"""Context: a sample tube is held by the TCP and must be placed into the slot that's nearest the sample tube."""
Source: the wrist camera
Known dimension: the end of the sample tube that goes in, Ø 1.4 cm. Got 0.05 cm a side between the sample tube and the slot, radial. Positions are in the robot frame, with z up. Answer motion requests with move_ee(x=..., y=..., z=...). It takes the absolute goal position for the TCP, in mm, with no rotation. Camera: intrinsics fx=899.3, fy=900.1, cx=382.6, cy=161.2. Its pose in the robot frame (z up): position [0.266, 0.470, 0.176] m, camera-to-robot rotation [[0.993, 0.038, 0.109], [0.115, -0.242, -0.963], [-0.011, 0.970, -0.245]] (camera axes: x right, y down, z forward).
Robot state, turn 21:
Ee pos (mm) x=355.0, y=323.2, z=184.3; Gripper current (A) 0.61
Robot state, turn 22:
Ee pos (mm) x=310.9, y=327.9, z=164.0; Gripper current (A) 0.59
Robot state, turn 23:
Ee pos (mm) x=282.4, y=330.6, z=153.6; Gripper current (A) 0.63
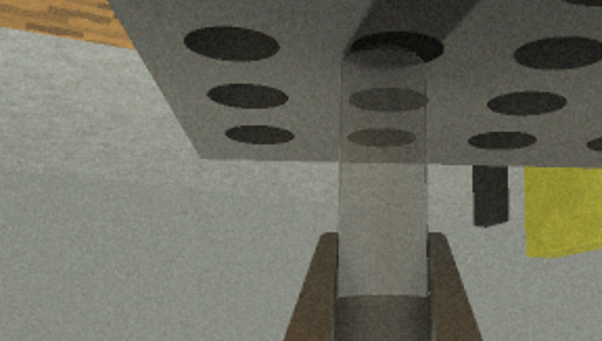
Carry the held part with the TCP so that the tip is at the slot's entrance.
move_ee(x=284.2, y=335.0, z=153.2)
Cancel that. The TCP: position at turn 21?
x=355.0, y=323.2, z=184.3
